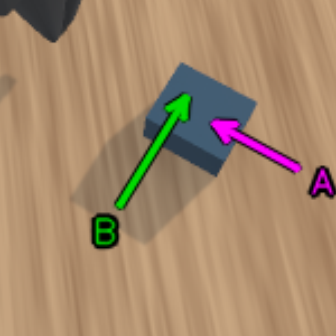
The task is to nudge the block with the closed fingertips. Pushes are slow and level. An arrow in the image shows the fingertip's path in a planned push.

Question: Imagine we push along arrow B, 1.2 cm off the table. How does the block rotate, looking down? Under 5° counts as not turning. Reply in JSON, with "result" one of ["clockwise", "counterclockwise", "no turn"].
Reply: {"result": "clockwise"}
